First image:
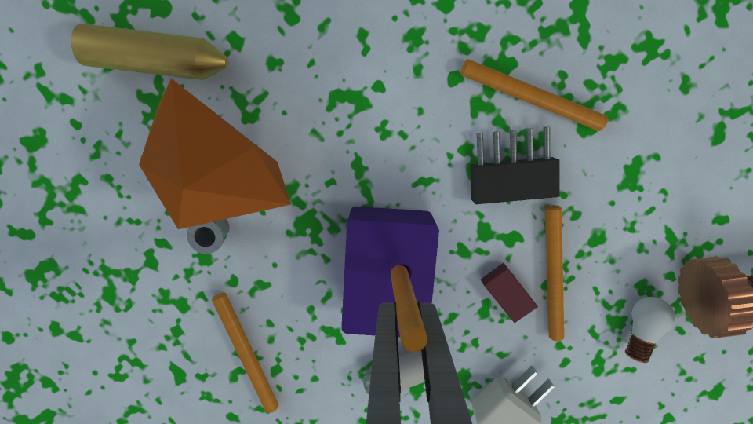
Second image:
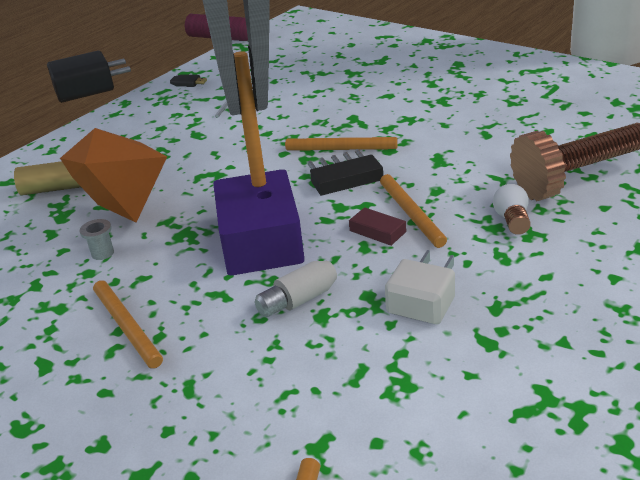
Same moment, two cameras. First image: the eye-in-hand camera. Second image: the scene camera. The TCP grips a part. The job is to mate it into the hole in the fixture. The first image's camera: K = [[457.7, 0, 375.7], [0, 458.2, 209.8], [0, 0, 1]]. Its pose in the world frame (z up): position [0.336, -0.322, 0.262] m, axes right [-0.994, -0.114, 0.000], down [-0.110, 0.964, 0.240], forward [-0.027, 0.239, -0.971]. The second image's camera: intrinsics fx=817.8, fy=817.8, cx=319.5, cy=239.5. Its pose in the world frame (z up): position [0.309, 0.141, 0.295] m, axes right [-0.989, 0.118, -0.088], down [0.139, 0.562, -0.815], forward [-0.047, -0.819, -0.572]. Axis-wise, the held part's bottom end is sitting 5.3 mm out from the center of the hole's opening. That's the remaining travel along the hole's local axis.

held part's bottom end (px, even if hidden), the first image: [399, 273]
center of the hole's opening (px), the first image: [402, 273]
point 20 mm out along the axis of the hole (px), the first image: [404, 290]
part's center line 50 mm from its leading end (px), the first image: [407, 312]
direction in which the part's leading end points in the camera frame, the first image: [-0.01, -0.14, 0.99]
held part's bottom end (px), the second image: [259, 184]
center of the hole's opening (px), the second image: [264, 194]
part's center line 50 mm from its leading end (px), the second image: [246, 97]
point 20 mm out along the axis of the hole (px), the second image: [259, 162]
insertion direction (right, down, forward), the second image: [0.09, 0.82, 0.57]
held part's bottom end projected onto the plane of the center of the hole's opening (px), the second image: [260, 193]
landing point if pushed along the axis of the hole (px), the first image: [398, 268]

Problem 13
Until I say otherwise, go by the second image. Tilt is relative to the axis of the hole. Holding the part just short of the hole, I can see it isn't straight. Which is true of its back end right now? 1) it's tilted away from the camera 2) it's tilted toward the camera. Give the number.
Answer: 1

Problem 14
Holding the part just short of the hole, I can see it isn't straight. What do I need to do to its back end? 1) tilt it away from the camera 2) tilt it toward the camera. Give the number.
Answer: 2

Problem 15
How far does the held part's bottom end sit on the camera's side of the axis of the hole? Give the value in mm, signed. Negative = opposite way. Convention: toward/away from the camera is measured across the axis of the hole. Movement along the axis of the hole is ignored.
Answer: -1.9

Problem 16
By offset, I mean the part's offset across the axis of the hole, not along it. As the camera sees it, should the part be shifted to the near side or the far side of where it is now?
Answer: the near side

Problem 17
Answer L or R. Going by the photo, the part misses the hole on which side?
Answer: L

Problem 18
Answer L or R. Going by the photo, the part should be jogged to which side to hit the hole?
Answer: R
